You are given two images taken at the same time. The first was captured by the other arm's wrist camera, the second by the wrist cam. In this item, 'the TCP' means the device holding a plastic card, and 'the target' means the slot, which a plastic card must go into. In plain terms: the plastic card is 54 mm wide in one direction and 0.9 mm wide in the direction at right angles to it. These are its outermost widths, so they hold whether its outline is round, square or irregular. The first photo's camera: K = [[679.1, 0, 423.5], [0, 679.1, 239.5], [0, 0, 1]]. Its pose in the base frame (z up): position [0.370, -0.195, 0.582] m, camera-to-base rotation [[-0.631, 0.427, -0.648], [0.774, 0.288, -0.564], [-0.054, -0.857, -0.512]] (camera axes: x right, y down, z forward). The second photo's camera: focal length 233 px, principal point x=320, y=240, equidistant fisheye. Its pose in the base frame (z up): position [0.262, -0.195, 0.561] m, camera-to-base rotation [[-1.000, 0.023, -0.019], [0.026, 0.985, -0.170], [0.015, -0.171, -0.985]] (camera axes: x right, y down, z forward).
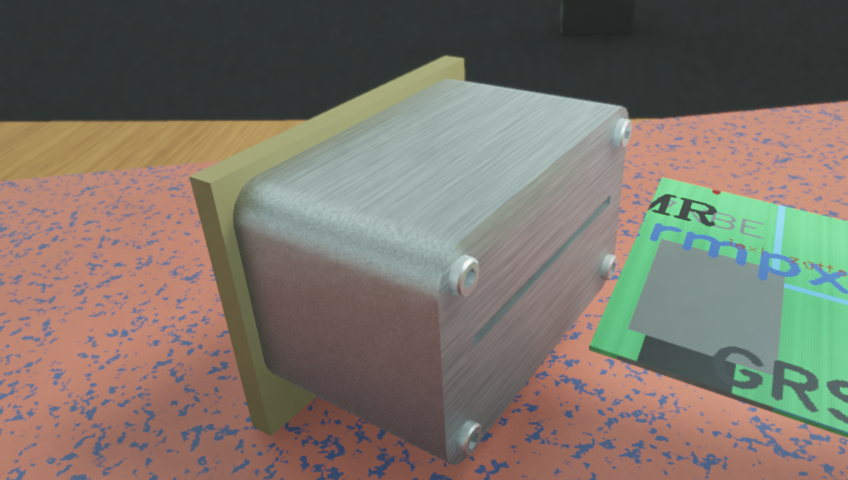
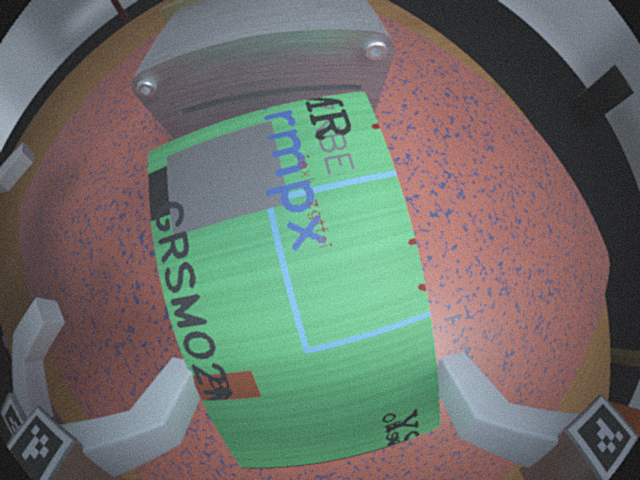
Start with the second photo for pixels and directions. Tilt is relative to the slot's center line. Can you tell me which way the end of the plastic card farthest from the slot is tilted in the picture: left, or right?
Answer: Right
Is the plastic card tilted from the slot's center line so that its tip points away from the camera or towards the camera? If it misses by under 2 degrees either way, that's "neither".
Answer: Towards
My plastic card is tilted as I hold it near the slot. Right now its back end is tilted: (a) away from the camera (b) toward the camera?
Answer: a
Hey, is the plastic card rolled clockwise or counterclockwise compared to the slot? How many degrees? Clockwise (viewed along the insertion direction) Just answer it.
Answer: 0 degrees
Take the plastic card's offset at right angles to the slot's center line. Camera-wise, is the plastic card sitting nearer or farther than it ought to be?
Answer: nearer
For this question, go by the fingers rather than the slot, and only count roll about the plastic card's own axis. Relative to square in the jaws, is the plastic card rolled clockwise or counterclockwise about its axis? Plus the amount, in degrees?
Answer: Clockwise, 1 degree
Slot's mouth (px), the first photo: x=552, y=260
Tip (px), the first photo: x=631, y=248
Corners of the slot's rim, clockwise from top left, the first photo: x=610, y=195, x=609, y=204, x=474, y=347, x=474, y=336
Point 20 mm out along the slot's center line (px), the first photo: x=660, y=292
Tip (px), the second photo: x=248, y=113
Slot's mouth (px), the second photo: x=264, y=93
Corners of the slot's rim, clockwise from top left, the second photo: x=178, y=110, x=361, y=84, x=360, y=89, x=181, y=114
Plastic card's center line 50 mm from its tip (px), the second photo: x=301, y=344
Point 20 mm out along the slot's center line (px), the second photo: x=263, y=149
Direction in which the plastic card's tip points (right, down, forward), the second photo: [-0.24, -0.97, 0.06]
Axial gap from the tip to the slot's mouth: 14.8 mm
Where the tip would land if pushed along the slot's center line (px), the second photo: x=252, y=74
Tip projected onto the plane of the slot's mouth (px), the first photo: x=549, y=225
